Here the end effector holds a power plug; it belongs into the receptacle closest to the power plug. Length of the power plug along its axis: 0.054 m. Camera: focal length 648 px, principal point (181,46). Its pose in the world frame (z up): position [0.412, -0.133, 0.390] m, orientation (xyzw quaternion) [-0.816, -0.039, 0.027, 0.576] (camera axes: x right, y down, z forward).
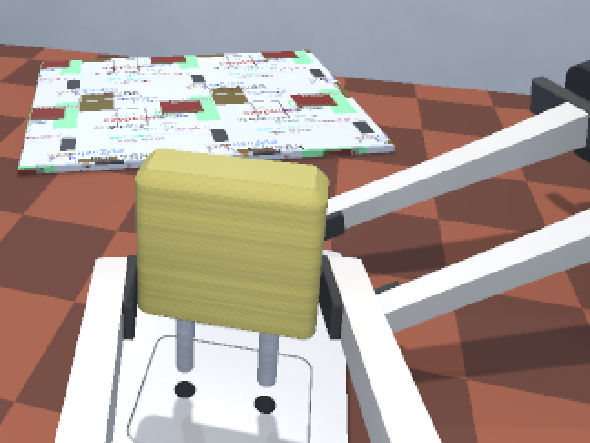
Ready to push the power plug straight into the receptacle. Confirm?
Yes. It's lined up and straight, so guide it straight in.
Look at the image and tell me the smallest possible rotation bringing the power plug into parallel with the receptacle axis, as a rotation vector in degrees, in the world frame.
[0, 0, 0]
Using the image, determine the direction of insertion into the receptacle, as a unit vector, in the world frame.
[0.00, 0.00, -1.00]
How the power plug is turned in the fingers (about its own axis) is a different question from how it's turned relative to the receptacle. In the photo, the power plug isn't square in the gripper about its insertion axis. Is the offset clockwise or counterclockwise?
Clockwise
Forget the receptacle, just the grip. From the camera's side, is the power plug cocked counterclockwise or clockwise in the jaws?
clockwise
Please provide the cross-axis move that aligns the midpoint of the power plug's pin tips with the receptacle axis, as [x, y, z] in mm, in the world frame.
[0.0, 0.2, 0.0]
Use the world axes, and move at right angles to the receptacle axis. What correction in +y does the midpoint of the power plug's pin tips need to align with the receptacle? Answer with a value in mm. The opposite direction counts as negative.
0.2
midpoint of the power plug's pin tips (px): (224,373)
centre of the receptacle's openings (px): (224,396)
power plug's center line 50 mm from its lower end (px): (231,186)
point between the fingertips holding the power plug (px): (227,270)
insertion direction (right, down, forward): [0.00, 0.94, 0.34]
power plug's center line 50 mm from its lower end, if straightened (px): (230,185)
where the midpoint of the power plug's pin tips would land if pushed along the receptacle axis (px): (224,397)
